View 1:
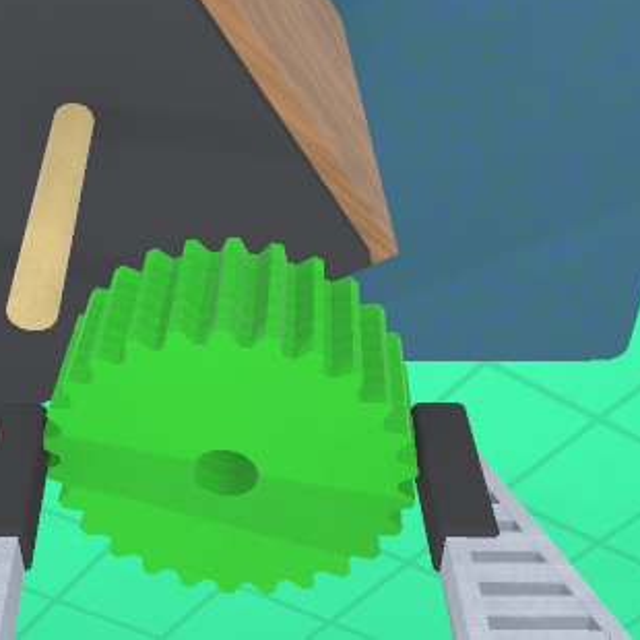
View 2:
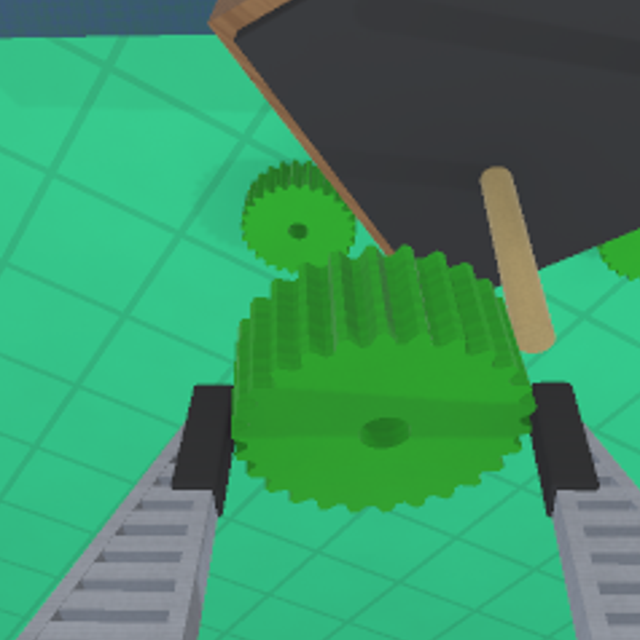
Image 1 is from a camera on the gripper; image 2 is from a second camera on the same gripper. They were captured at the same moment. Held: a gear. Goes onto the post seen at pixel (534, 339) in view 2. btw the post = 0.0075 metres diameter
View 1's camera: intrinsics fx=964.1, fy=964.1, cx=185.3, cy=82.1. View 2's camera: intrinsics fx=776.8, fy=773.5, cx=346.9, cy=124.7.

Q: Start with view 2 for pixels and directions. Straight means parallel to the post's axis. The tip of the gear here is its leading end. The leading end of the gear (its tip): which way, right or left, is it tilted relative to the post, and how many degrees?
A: Left, 5°

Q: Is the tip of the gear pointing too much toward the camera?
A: Yes

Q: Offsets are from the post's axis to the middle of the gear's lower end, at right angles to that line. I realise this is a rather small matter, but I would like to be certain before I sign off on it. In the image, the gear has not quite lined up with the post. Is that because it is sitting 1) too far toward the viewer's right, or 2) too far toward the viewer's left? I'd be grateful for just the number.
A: 2

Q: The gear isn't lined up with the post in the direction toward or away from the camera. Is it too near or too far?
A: Too near
